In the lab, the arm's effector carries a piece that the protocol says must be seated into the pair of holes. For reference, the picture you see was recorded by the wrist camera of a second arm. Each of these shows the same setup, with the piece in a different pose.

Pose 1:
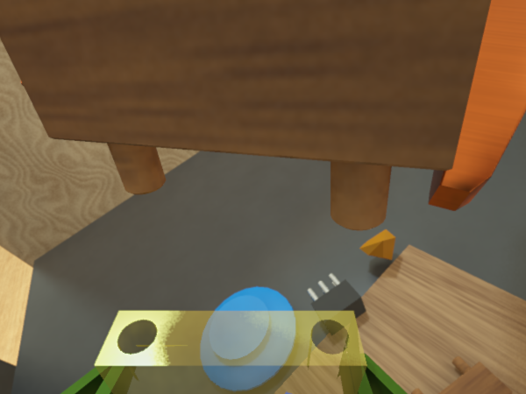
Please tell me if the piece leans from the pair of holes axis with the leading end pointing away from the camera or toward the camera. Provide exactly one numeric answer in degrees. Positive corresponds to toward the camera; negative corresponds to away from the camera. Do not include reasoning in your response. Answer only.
+5
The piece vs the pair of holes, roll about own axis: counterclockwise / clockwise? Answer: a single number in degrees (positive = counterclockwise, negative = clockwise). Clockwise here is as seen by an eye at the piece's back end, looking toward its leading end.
-24
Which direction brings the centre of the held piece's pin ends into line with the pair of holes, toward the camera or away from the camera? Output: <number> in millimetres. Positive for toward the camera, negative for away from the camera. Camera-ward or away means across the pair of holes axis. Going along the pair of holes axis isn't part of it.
+5.7
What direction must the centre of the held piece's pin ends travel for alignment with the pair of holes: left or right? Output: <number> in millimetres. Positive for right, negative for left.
-2.7
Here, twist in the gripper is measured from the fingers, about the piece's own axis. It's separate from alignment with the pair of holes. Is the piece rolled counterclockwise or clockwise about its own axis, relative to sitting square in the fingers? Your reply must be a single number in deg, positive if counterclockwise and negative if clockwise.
0
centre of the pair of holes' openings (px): [233, 336]
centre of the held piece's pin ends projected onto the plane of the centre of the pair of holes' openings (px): [245, 308]

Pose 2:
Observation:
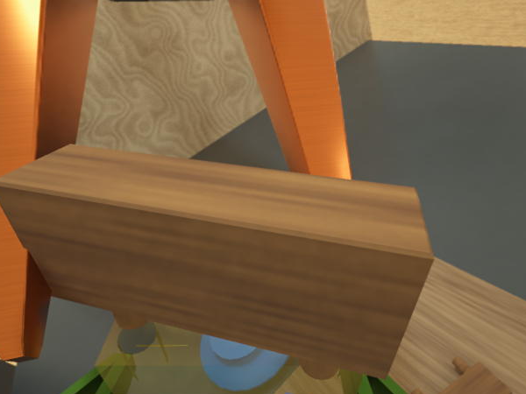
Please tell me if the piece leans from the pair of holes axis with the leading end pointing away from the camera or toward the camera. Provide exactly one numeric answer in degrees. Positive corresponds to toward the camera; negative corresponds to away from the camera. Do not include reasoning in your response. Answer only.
+3
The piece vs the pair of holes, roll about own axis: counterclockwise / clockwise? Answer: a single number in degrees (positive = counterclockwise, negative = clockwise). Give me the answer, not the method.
-15
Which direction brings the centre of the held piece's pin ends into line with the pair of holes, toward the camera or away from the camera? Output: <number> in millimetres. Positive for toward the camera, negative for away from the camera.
-0.1
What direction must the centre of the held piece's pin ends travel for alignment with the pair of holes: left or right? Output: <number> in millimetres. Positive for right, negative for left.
+2.3
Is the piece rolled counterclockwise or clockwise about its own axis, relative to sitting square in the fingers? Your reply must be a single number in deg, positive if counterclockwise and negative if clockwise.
-29
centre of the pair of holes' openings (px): [233, 336]
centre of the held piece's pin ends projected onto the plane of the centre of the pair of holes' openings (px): [221, 339]

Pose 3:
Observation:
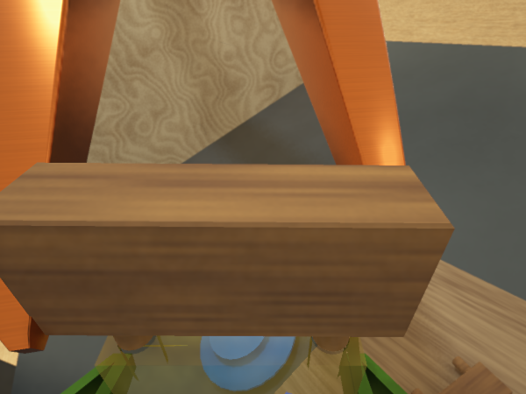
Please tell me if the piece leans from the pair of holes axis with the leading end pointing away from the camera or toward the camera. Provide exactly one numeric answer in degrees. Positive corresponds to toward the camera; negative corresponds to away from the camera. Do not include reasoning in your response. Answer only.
0
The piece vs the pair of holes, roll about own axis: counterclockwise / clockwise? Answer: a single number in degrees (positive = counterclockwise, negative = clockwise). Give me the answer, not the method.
0
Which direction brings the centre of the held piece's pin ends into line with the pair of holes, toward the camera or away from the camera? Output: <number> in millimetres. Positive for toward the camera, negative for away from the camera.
0.0
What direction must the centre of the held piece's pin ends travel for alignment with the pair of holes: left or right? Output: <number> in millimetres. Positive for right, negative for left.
0.0
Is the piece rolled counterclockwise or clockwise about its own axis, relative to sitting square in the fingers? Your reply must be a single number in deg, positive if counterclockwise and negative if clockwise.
-11
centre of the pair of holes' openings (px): [233, 336]
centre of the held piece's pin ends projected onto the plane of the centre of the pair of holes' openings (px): [233, 336]

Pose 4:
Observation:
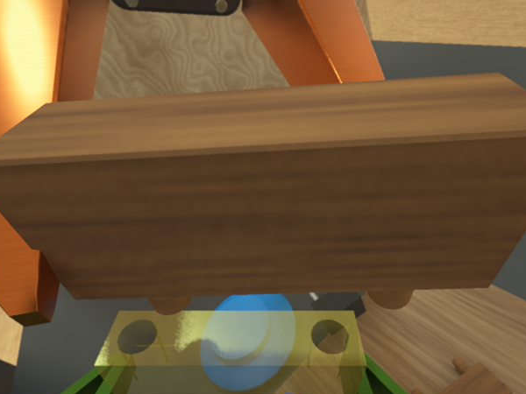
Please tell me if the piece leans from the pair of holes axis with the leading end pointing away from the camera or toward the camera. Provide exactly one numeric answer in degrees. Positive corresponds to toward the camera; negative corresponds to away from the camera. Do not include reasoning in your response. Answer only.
-4
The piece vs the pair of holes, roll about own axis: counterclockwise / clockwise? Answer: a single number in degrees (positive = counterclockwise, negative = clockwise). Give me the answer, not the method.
-1
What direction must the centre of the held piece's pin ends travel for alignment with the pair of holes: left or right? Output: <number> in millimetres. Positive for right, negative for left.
-8.3
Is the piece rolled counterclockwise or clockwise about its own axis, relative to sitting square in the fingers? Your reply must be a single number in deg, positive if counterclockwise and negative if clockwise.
-18
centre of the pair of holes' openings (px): [233, 336]
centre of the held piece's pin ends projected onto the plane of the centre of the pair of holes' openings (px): [277, 332]

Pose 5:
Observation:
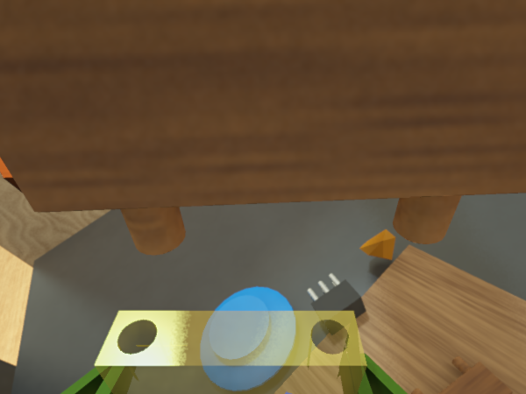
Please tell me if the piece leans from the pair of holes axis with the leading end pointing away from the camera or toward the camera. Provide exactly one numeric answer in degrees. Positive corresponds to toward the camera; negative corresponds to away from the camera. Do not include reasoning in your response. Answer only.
-1
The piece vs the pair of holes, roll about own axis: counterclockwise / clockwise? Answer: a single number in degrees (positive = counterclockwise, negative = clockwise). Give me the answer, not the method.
+1
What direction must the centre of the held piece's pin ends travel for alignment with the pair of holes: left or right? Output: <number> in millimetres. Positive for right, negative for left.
-9.6
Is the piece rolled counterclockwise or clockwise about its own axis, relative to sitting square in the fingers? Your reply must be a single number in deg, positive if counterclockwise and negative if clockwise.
0
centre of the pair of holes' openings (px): [233, 336]
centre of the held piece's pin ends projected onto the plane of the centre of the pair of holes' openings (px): [284, 334]

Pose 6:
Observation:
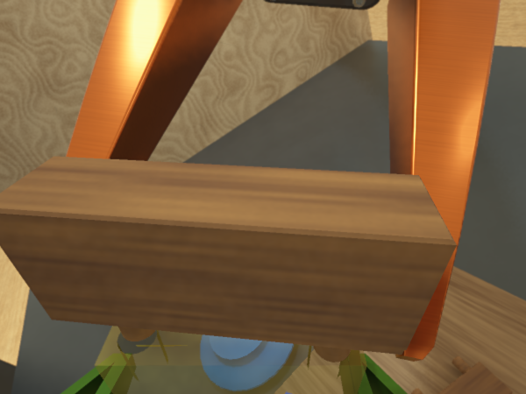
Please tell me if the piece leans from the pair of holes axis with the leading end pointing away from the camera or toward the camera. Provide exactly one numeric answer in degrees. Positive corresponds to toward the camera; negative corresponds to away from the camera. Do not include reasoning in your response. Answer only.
0
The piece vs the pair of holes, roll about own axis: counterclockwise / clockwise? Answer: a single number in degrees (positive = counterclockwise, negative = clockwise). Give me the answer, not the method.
-6
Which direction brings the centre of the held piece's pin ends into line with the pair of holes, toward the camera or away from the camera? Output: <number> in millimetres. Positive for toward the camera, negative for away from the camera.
-0.1
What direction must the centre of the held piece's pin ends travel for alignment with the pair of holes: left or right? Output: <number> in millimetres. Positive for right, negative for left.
0.0
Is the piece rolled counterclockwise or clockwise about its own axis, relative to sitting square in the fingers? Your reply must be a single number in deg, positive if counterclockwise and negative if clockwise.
+5
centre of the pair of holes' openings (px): [233, 336]
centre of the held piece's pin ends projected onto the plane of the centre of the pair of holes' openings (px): [233, 336]

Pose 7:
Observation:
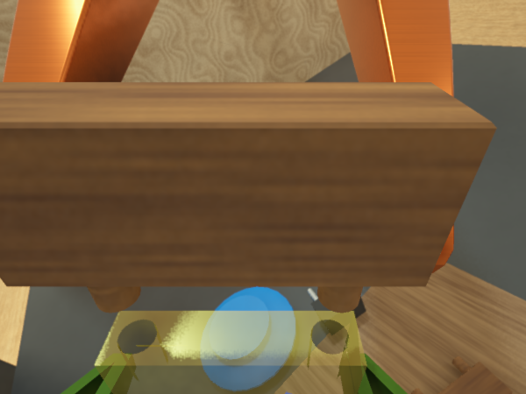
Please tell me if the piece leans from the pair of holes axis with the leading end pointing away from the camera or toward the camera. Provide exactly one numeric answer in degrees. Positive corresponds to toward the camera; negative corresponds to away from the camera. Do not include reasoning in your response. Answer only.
0
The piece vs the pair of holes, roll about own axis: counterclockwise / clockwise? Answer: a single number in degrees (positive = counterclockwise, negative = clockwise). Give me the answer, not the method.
0
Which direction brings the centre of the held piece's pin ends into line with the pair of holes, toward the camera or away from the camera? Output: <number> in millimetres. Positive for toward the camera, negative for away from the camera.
0.0
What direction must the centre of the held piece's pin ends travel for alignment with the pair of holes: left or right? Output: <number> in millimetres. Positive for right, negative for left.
0.0
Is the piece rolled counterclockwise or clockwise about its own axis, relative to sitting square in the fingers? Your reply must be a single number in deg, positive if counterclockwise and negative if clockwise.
0
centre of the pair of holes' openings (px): [233, 336]
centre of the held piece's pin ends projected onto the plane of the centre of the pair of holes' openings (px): [233, 336]

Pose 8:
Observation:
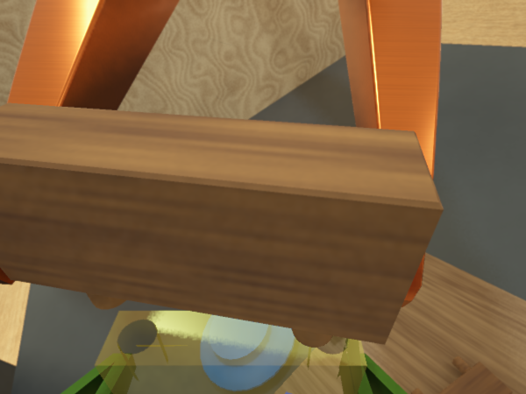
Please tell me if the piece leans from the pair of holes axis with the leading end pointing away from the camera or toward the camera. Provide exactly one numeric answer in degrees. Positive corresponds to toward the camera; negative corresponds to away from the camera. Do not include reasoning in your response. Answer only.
-2
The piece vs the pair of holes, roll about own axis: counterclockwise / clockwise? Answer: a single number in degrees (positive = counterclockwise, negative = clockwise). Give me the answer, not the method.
-11
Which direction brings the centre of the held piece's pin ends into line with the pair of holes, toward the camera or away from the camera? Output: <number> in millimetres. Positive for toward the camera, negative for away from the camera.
+1.1
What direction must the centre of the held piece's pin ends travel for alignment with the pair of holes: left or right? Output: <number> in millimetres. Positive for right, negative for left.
+3.8
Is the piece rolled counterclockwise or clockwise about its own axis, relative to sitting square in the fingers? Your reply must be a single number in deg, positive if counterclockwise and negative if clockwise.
-7
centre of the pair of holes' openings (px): [233, 336]
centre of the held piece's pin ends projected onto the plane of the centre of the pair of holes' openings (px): [212, 335]
